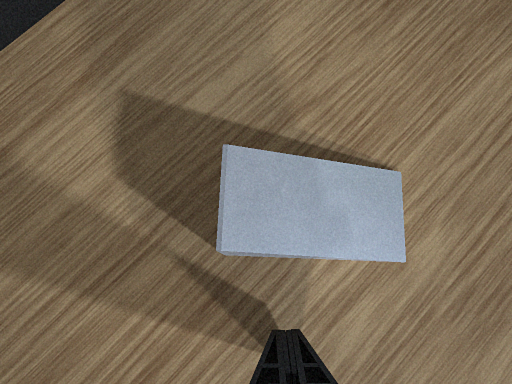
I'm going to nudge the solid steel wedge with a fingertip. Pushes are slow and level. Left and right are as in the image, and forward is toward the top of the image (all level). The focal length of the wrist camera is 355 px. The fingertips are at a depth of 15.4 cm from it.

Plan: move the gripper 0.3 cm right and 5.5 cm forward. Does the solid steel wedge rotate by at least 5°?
No.
